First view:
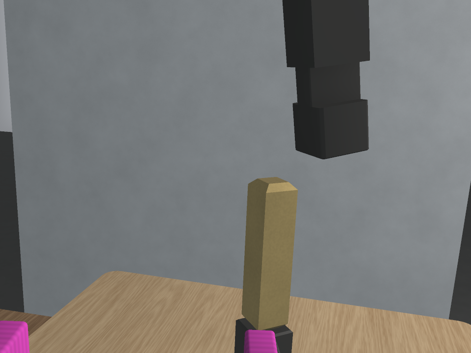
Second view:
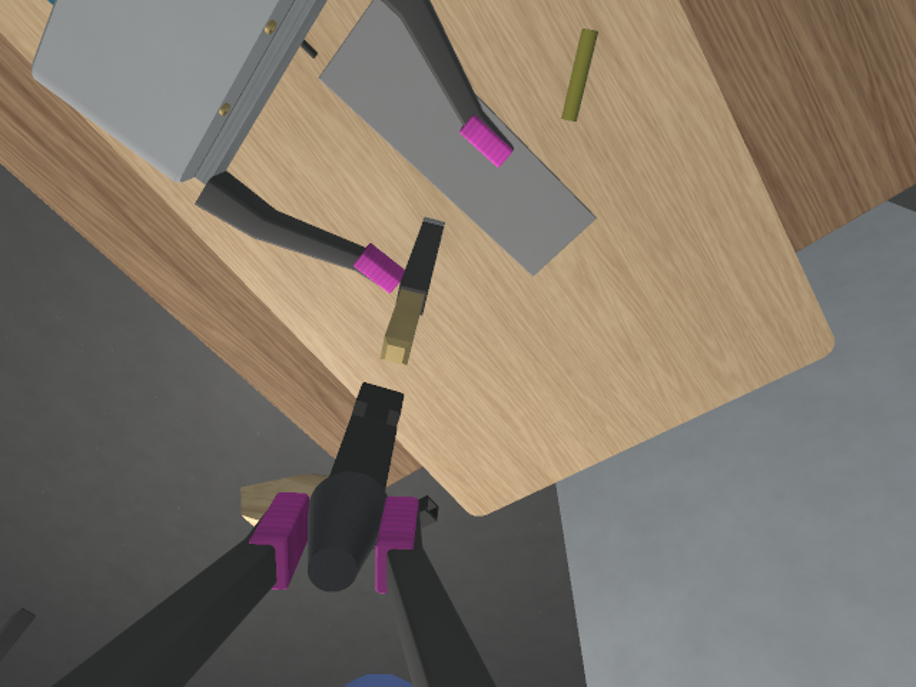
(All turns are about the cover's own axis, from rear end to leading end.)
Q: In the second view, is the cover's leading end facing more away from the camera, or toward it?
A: away
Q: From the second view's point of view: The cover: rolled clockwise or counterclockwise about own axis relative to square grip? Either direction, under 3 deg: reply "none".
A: clockwise
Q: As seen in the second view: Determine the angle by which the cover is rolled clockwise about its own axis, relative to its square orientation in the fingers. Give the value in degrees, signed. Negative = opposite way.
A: 15
